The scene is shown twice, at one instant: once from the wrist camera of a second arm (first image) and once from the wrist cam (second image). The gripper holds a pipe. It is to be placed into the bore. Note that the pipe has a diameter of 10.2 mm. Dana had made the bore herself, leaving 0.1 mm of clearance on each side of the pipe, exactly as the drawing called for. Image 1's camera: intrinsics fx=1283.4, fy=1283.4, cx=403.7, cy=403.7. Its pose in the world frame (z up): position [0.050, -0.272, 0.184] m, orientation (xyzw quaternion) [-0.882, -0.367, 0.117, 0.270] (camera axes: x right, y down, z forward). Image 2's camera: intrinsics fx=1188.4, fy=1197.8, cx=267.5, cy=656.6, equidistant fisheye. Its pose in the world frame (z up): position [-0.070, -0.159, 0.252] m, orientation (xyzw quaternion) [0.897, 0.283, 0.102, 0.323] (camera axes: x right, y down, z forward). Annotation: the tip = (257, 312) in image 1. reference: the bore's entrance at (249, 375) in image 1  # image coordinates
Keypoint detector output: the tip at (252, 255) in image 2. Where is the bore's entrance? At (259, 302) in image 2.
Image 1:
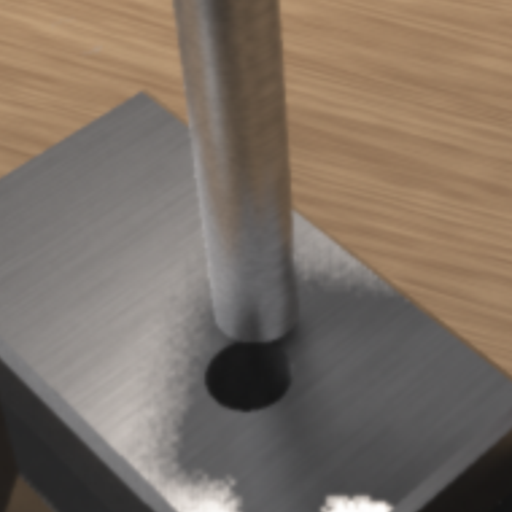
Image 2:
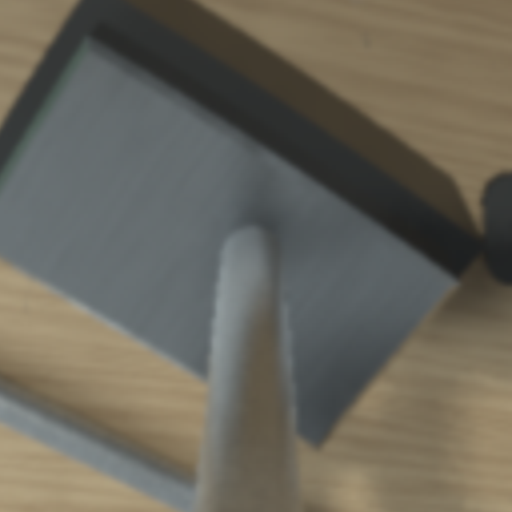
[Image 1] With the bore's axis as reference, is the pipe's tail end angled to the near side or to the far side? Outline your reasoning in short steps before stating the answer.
If it were straight, the pipe would be seen about 39° from end-on
It's seen about 45° from end-on
Its tail end leans 45 - 39 = 6° to the far side, so its tip points to the near side
Answer: far side
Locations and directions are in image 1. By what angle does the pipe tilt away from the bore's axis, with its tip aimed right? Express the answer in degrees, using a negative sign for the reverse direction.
-3
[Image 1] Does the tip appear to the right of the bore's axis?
yes
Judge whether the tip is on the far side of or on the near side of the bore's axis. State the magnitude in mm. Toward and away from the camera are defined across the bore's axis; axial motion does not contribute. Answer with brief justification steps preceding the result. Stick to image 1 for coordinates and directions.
Image 1: tip at (257, 312), bore at (249, 375)
Image 2: tip at (252, 255), bore at (259, 302)
Let g be the gap along the axis, d the offset away from image 1's camera, and s the offset to the right in image 1
s ≈ 2.2 mm
In image 1 it looks 7.3 mm out along the axis: 0.59 g + 0.81 d - 0.01 s = 7.3
In image 2 it looks -7.8 mm out along the axis: 0.38 g - 0.85 d - 0.36 s = -7.8
Solving: g = 0.7 mm, d = 8.5 mm
Answer: far side, 8.5 mm
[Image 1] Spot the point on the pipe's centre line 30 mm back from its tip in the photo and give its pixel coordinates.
(236, 107)
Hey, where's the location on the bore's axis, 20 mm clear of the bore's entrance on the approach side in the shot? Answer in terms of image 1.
(228, 263)
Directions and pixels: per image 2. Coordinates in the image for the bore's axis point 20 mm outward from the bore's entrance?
(259, 351)
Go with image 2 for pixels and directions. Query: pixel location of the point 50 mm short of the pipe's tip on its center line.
(250, 351)
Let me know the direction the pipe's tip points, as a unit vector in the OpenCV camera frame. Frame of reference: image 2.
[-0.01, -0.55, 0.83]
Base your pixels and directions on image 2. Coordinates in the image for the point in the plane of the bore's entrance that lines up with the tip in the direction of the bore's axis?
(252, 254)
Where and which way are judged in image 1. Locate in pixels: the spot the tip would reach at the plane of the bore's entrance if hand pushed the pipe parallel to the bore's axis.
(257, 315)
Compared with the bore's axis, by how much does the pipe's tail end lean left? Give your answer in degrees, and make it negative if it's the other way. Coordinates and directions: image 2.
0
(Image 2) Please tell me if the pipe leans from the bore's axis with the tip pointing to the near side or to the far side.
far side
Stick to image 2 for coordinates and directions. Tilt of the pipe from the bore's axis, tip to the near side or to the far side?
far side
